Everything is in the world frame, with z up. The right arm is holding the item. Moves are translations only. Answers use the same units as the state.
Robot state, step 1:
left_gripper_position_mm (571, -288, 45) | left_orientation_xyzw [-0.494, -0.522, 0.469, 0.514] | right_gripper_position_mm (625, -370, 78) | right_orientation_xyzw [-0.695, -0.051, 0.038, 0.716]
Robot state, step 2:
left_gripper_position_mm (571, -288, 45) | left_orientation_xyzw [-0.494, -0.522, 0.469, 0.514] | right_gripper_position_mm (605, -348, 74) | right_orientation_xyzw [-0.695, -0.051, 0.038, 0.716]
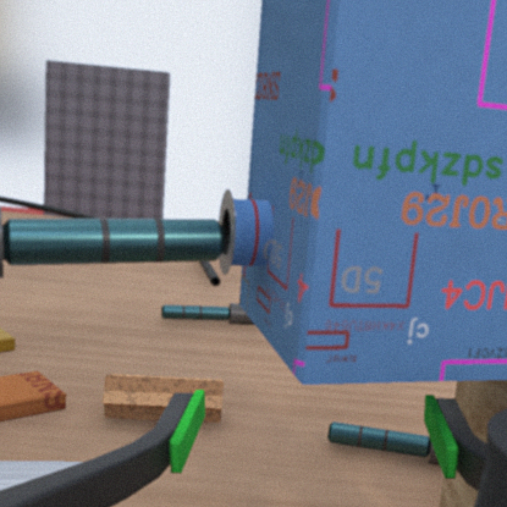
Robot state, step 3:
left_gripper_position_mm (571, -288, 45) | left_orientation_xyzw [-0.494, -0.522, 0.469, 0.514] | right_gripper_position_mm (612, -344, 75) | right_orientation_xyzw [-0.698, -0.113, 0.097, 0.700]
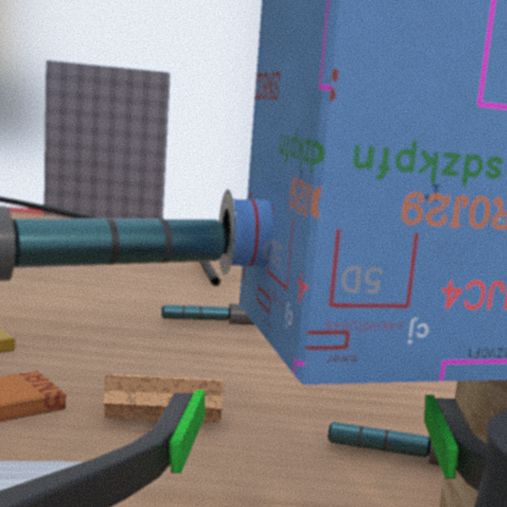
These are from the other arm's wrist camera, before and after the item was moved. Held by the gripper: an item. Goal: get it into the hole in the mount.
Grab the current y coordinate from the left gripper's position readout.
-288

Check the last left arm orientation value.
[-0.494, -0.522, 0.469, 0.514]

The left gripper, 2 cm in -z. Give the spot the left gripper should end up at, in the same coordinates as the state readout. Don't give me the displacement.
(571, -288, 25)
